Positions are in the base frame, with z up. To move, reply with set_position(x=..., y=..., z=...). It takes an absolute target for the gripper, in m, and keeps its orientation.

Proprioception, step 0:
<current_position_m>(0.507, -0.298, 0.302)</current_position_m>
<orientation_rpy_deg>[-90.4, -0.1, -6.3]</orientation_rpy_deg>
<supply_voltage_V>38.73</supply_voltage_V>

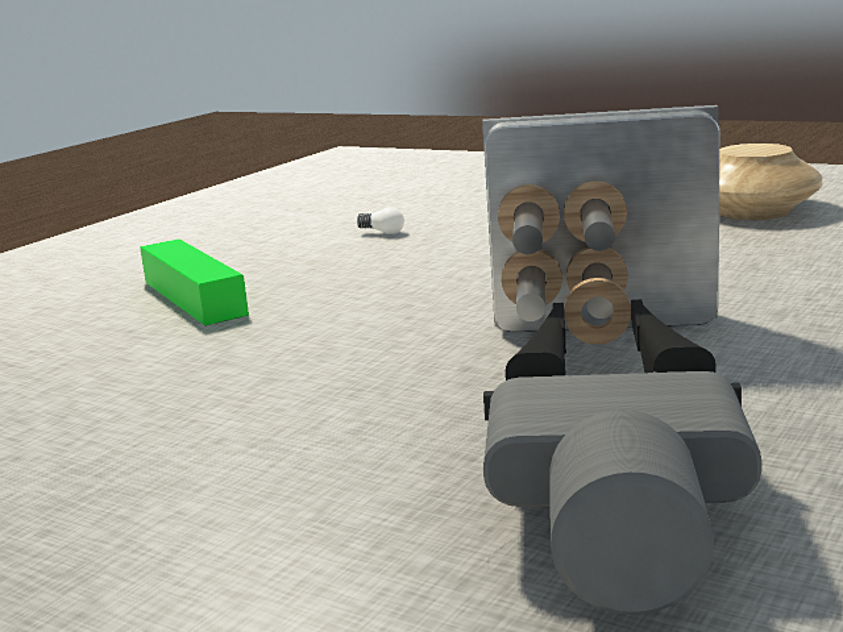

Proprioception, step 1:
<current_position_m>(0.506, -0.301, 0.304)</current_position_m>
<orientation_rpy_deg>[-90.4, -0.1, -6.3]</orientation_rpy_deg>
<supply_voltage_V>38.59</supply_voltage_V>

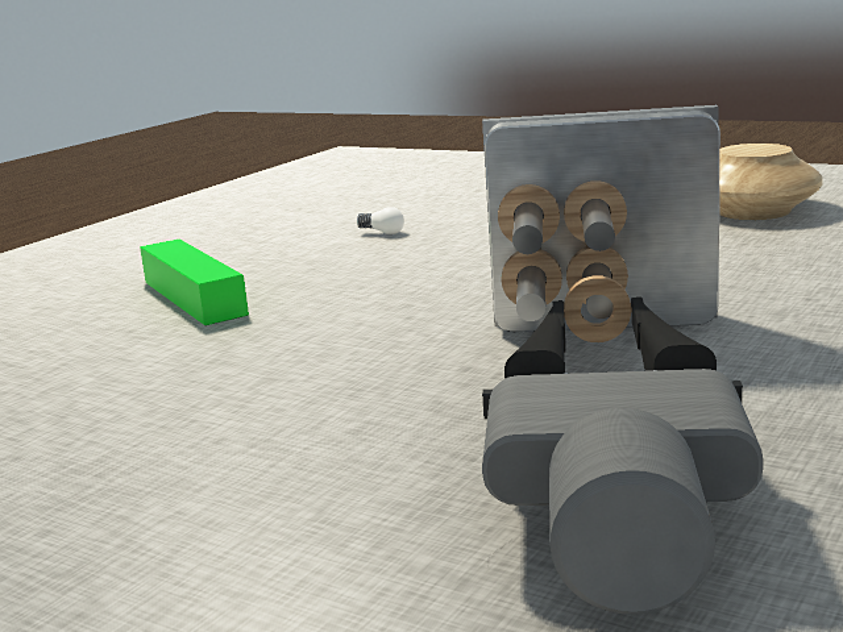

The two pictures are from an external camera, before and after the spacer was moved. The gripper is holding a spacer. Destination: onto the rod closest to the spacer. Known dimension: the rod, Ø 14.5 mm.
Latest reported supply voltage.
38.59 V

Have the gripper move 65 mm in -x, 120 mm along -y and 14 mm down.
set_position(x=0.441, y=-0.421, z=0.290)

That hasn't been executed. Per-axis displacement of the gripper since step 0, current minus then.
(-0.001, -0.003, 0.002)
